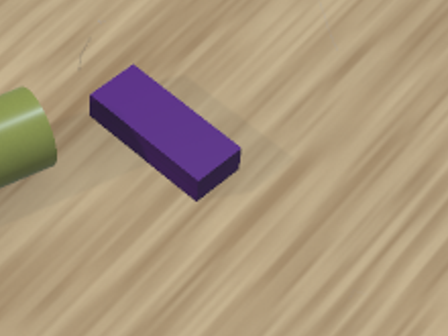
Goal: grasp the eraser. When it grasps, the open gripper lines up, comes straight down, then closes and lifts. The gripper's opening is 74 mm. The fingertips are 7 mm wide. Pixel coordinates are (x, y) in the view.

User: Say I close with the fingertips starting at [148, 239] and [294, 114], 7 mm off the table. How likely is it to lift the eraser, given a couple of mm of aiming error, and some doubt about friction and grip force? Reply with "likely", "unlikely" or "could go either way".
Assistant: could go either way
